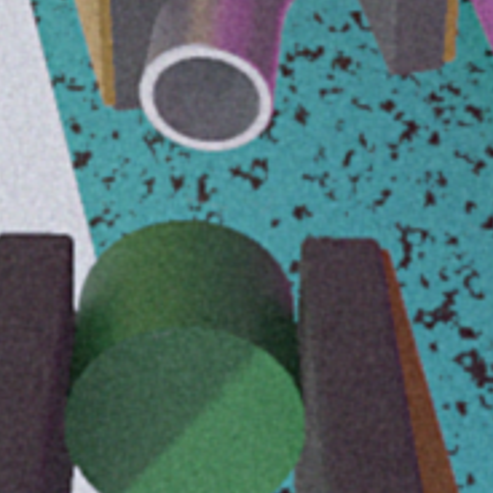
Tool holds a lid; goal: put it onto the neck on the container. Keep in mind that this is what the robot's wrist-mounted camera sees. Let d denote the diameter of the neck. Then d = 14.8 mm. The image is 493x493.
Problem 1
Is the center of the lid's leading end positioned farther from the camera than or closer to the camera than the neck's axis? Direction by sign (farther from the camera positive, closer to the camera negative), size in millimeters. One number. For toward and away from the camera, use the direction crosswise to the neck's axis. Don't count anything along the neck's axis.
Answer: +1.8
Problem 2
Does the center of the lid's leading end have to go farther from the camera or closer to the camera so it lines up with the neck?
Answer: closer
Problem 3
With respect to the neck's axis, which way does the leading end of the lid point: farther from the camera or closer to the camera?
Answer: farther
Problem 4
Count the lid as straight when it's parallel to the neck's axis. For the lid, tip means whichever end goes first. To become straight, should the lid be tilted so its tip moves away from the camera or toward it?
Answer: It should be tilted so its tip moves toward the camera.
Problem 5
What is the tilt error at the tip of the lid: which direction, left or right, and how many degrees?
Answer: Left, 6°
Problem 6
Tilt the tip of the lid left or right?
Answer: Right
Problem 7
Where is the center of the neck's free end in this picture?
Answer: (206,99)
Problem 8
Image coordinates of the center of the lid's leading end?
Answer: (186,310)
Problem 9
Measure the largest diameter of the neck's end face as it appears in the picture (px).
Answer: 134 px
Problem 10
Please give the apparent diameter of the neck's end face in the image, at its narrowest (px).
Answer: 103 px
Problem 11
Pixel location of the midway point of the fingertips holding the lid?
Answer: (186,348)
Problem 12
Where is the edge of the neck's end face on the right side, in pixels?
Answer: (272,112)
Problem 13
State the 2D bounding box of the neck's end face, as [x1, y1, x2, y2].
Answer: [140, 46, 272, 151]
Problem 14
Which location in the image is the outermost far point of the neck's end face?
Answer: (197,150)
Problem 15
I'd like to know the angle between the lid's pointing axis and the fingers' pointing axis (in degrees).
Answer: 0°
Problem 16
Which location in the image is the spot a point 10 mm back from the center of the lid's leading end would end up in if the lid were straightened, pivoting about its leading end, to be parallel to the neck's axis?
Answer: (172,400)
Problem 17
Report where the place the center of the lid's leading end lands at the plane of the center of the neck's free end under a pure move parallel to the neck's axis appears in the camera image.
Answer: (218,115)
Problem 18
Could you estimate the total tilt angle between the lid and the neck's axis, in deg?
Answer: 12°
